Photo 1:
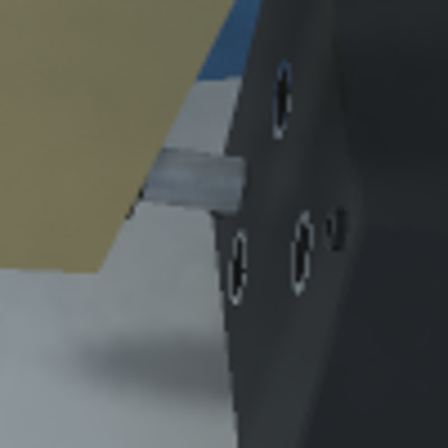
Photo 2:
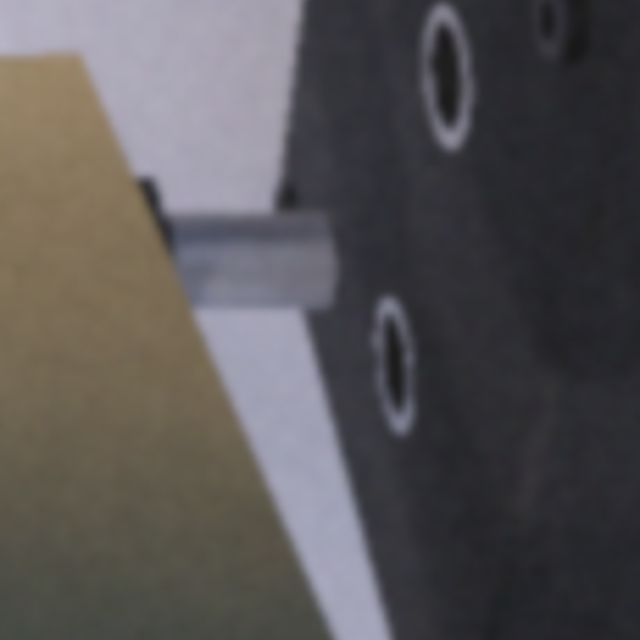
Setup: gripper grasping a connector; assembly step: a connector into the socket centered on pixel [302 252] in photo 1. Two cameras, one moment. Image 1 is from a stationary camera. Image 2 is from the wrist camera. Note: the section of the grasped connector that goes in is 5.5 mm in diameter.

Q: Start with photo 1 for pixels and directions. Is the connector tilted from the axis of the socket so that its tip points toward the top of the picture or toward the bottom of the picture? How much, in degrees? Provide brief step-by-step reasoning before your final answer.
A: Tip at (246, 187)
10 mm back along its center line: (145, 172)
If it were straight, that would be at (145, 178)
The difference has a component of 5.3 px toward the top of the picture
At about 10.35 px/mm, that's 5.3 / 10.35 = 0.5 mm
Its rear end leans asin(0.5 / 10) = 3° that way, so its tip points toward the bottom of the picture
=> Down, 3 degrees
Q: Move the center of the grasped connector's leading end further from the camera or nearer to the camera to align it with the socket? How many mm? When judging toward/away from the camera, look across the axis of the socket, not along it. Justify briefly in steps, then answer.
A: Photo 1: tip at (246, 187), socket at (302, 252)
Photo 2: tip at (335, 260), socket at (395, 364)
Let g be the gap along the axis, d the offset away from photo 1's camera, and s the offset downward in photo 1
s ≈ -5.7 mm
In photo 1 it looks 5.9 mm out along the axis: 0.98 g + 0.2 d = 5.9
In photo 2 it looks -5.9 mm across the axis (down is positive): -0.99 d - 0.14 s = -5.9
Solving: g = 4.6 mm, d = 6.8 mm
=> Nearer, 6.8 mm
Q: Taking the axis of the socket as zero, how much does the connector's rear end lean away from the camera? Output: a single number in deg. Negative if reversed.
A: 1
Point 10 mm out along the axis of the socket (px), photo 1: (199, 243)
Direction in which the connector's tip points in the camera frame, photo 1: [0.99, 0.13, 0.08]
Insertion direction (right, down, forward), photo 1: [0.99, 0.08, 0.10]
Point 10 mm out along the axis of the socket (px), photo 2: (233, 368)
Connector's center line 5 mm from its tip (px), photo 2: (252, 260)
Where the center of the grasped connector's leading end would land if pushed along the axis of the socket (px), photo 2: (413, 258)
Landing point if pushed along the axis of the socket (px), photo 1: (294, 191)
